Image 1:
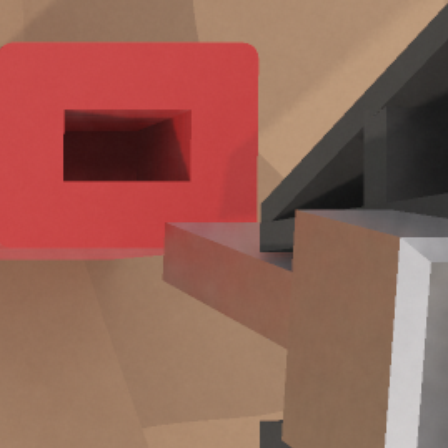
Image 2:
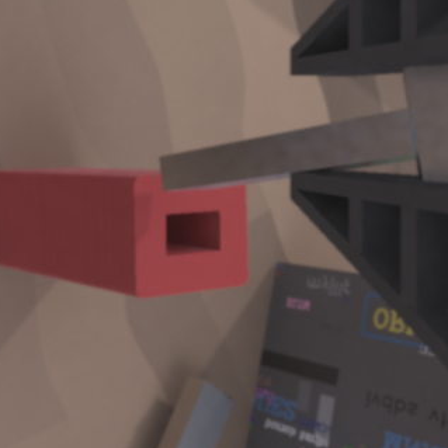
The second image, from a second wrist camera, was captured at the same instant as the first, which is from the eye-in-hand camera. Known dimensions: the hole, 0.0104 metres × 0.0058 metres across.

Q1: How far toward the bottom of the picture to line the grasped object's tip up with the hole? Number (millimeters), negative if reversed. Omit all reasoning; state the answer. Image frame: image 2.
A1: 8.0
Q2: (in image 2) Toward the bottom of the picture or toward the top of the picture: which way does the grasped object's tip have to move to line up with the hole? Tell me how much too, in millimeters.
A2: Down, 8.0 mm
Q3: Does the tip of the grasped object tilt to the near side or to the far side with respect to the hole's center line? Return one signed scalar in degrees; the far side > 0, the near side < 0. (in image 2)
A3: -2
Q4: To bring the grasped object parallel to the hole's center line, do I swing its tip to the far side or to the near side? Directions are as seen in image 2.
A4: Far side
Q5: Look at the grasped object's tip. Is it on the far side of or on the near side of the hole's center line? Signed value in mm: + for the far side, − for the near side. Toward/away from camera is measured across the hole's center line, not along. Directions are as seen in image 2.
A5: -7.0
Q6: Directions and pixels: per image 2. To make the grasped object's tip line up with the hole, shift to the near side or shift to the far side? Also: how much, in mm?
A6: Far side, 7.0 mm
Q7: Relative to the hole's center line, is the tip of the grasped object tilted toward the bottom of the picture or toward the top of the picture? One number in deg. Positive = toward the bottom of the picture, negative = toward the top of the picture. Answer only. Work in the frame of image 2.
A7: 8
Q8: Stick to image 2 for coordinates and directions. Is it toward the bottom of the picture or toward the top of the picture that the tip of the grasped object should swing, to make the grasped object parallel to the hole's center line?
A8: Up
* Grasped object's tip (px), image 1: (221, 251)
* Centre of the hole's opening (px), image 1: (127, 145)
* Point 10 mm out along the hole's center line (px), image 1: (163, 132)
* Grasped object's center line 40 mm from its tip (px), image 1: (433, 337)
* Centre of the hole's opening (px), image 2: (193, 232)
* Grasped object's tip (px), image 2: (183, 173)
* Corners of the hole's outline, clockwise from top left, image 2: (165, 214), (220, 210), (220, 250), (166, 256)
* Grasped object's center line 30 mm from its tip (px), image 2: (390, 139)
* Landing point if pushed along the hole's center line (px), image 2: (159, 172)
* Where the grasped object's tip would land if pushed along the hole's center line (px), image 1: (201, 252)
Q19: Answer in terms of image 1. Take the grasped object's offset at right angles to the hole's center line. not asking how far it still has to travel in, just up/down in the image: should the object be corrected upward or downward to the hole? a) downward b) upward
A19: b
